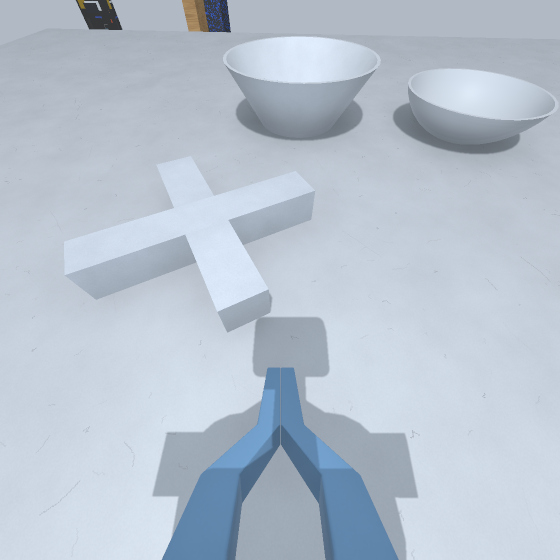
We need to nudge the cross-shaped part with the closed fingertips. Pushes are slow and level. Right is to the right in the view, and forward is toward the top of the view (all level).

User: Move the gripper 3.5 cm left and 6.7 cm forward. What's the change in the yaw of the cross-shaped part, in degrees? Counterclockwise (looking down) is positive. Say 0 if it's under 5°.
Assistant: 0
